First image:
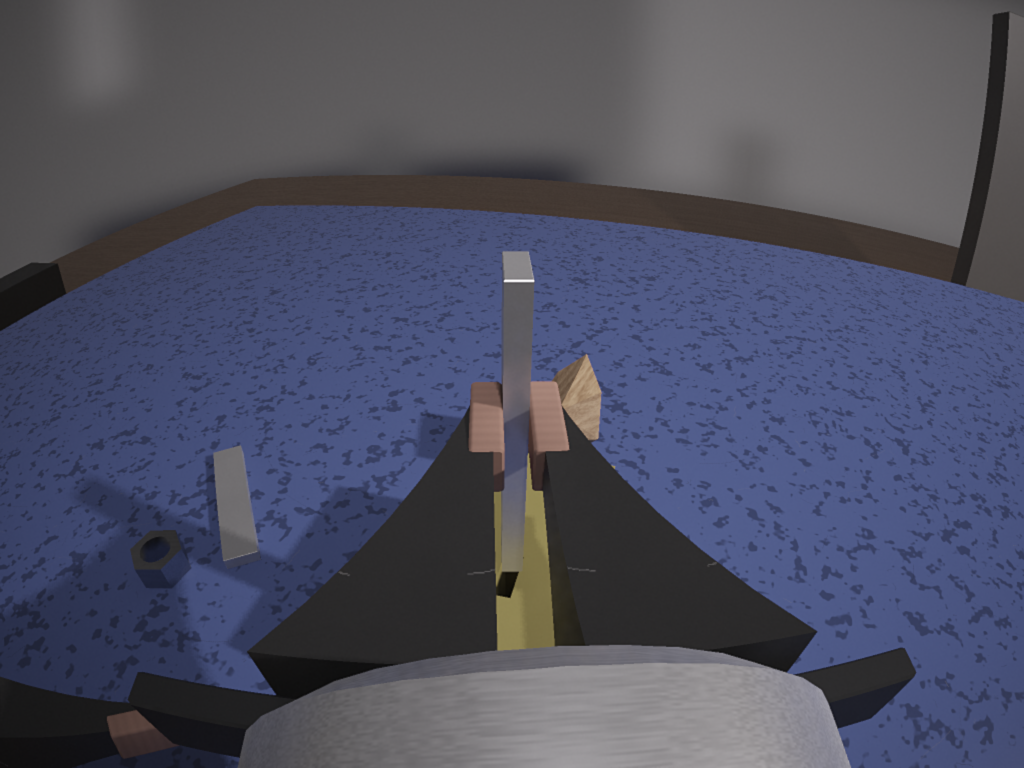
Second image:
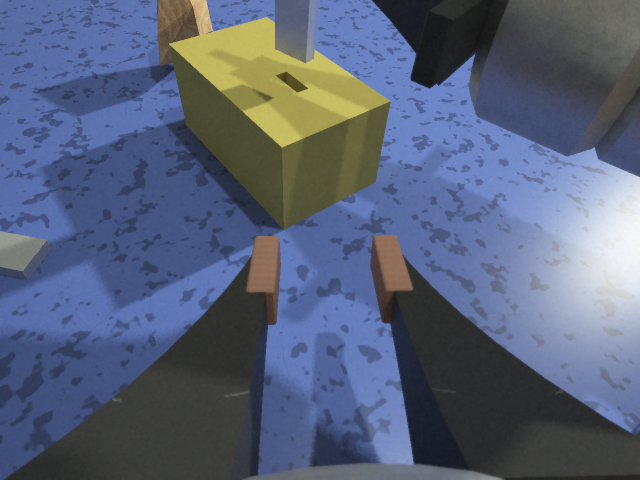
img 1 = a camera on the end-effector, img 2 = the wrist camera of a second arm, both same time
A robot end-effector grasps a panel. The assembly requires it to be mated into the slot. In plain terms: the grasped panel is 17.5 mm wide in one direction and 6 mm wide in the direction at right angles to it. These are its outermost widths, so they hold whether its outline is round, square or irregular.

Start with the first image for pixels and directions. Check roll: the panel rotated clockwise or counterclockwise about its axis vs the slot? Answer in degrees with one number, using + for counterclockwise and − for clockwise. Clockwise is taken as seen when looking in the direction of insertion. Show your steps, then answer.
Across its leading end, its midline runs from (501, 549) to (521, 549)
Matched to the slot, that would run from (501, 547) to (520, 551)
So it's rolled about 16° counterclockwise
So: 16

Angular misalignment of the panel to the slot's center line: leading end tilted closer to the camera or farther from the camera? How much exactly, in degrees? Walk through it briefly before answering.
Leading end at (511, 549)
50 mm back along its center line: (514, 417)
If it were straight, that would be at (510, 413)
The difference has a component of 3.8 px closer to the camera
At about 2.28 px/mm, that's 3.8 / 2.28 = 1.7 mm
Its top leans asin(1.7 / 50) = 2° that way, so its leading end points farther from the camera
So: Farther, 2 deg

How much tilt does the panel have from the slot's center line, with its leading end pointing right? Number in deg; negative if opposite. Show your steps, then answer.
Leading end at (511, 549)
50 mm back along its center line: (514, 417)
If it were straight, that would be at (510, 413)
The difference has a component of 3.6 px right
At about 4.03 px/mm, that's 3.6 / 4.03 = 0.9 mm
Its top leans asin(0.9 / 50) = 1° that way, so its leading end points left
So: -1
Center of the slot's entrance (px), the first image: (507, 575)
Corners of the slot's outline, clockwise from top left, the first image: (505, 553), (523, 557), (510, 598), (490, 594)
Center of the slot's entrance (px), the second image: (291, 81)
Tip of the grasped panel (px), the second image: (294, 54)
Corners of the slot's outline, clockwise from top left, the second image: (275, 75), (286, 71), (308, 88), (297, 92)
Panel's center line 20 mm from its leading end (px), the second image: (296, 7)
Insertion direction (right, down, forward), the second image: [-0.04, 0.65, 0.76]
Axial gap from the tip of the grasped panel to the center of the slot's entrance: 13.2 mm
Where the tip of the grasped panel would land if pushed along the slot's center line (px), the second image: (294, 81)
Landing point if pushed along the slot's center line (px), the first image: (511, 576)

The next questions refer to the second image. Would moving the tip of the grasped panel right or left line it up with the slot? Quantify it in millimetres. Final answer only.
Left, 1.2 mm

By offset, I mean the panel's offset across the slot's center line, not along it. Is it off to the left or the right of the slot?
right
